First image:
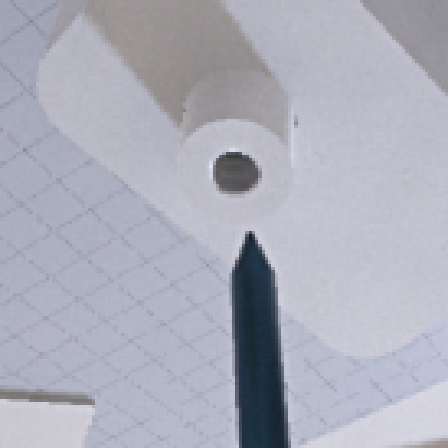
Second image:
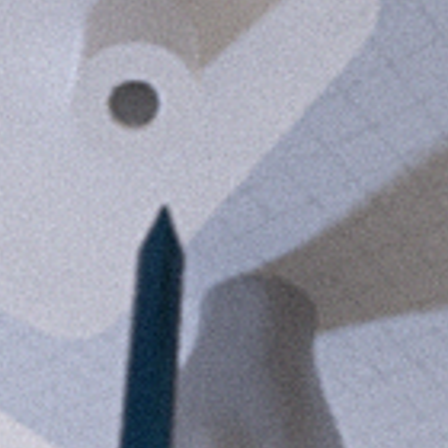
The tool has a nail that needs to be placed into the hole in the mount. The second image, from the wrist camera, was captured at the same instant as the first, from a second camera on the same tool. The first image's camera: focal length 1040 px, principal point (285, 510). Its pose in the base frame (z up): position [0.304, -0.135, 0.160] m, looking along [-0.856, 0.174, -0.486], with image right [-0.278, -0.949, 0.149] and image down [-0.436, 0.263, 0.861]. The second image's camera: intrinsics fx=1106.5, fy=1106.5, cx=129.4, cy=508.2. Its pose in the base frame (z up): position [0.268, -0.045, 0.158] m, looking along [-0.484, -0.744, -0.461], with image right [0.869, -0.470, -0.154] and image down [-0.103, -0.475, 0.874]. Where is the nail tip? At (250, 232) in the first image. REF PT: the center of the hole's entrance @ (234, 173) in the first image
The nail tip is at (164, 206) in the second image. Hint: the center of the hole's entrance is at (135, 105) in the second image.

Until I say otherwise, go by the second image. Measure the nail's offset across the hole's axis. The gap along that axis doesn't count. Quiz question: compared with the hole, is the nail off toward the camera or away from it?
Away from it

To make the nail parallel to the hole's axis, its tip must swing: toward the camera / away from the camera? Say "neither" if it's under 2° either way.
Away

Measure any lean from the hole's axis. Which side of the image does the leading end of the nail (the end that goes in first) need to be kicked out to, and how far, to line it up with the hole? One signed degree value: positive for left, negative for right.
3°

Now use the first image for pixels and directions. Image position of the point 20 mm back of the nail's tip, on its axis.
(258, 363)

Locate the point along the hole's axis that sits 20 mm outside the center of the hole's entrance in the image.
(226, 275)

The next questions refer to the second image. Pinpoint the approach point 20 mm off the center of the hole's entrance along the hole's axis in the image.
(131, 211)

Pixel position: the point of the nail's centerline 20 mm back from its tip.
(153, 348)

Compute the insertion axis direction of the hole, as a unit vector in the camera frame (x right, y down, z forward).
[0.02, -0.77, 0.63]

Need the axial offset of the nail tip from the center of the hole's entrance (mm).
16.2 mm

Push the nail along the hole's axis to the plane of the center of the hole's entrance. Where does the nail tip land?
(164, 121)

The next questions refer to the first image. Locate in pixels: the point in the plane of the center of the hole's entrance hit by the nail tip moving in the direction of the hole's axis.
(255, 152)

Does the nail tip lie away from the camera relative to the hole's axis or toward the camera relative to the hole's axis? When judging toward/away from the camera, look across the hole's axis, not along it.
Toward
